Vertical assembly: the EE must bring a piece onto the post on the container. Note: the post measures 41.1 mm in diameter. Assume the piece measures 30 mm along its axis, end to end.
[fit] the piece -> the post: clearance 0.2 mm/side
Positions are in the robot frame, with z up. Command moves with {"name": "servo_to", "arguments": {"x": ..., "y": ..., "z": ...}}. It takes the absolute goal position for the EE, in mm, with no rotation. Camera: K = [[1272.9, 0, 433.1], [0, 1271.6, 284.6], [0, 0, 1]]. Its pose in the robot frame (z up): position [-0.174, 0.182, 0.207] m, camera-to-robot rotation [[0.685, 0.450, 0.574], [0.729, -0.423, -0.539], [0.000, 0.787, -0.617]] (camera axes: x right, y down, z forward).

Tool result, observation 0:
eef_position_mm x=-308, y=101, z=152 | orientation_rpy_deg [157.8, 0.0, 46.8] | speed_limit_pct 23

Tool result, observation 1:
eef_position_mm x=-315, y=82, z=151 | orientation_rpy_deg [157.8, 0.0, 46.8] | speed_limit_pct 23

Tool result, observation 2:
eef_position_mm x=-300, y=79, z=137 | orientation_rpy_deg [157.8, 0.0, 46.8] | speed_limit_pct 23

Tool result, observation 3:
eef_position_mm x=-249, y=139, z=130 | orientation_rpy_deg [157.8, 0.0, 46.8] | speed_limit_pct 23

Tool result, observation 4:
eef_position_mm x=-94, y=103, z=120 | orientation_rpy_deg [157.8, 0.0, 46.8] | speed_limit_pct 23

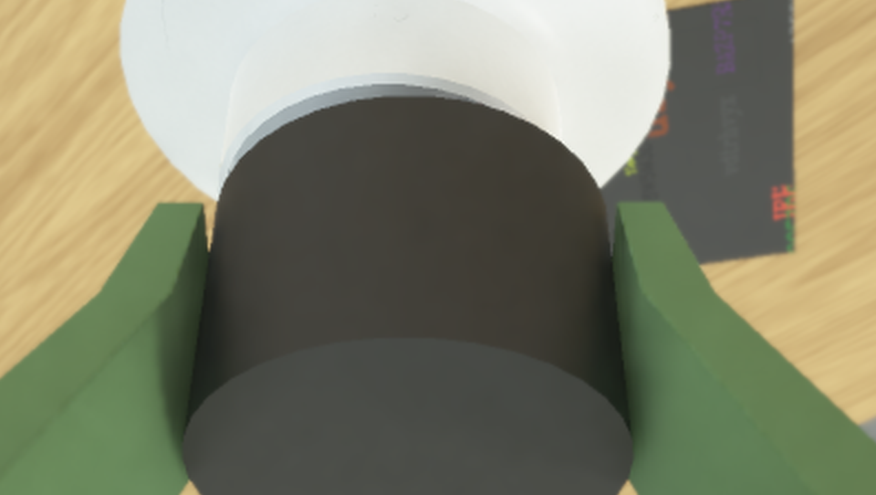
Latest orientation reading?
[157.8, 0.0, 46.8]

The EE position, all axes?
x=-94, y=103, z=120

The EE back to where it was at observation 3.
{"name": "servo_to", "arguments": {"x": -249, "y": 139, "z": 130}}

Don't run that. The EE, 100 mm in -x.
{"name": "servo_to", "arguments": {"x": -194, "y": 103, "z": 120}}
